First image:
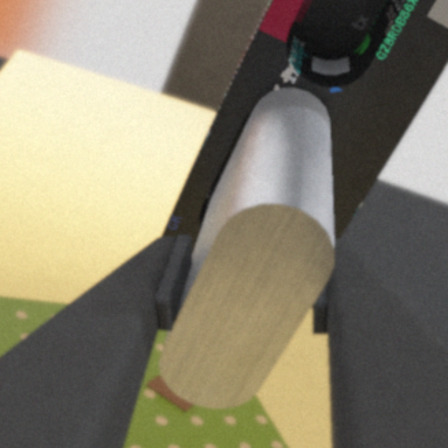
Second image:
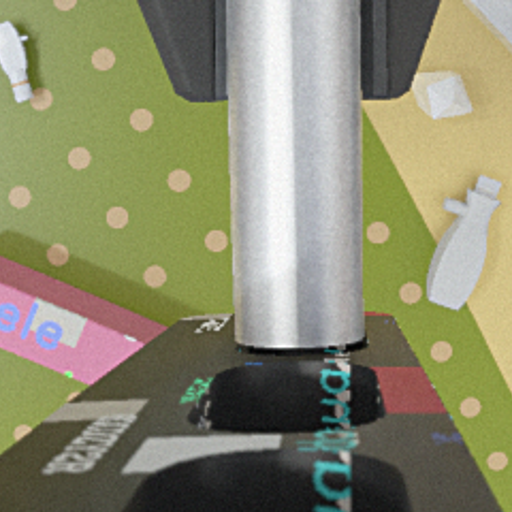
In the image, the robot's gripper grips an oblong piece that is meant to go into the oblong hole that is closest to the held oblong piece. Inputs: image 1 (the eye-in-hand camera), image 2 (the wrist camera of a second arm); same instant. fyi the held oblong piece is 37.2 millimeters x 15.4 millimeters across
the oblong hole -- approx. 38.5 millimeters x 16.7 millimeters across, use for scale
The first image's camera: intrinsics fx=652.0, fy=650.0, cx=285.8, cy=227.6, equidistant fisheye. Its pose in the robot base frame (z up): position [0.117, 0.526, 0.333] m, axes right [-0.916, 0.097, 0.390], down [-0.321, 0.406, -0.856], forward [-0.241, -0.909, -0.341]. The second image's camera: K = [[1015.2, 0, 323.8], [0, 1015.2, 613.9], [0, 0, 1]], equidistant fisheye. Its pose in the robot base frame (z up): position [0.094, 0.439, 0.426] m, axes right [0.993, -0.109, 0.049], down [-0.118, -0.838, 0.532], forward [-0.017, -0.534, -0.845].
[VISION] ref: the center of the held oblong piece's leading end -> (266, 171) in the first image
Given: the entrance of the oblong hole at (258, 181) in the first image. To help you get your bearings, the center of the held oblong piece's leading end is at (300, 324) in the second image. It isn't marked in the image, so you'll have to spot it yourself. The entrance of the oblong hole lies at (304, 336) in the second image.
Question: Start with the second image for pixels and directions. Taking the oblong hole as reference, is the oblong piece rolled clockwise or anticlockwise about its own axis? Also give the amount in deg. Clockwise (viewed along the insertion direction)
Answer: Anticlockwise, 1°

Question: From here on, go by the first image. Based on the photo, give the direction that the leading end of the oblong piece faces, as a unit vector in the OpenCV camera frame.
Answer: [0.05, -0.48, 0.87]

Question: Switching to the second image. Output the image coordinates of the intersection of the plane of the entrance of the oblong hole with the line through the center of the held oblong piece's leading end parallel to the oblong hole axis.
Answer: (301, 339)

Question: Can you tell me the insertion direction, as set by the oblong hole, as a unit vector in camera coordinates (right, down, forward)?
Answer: [0.02, 0.92, 0.38]

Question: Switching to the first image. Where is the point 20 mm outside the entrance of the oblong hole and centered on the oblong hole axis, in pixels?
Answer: (247, 231)

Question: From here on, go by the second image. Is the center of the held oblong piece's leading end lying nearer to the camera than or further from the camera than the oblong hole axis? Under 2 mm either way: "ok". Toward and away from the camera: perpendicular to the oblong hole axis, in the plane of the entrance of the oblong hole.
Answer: Nearer

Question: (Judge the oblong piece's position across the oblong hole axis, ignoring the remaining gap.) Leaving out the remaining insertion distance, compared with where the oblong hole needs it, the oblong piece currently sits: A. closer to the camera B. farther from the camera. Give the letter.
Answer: A

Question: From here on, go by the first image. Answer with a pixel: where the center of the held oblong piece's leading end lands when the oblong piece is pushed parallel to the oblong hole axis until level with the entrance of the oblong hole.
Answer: (267, 167)

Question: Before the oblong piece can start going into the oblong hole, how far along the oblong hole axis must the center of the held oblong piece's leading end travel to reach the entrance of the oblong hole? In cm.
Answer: 0.20 cm

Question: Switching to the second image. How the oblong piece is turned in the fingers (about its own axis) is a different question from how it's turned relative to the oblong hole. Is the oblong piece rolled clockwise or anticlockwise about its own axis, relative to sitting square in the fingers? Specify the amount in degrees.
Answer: Clockwise, 25°

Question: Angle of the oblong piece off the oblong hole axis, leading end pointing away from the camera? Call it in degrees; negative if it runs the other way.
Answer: 2

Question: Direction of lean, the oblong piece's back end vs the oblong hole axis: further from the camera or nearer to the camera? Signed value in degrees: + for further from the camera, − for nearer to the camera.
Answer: -2

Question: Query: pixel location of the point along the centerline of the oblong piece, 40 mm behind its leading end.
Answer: (294, 22)

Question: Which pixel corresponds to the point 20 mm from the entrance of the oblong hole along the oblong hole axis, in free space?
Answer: (301, 189)
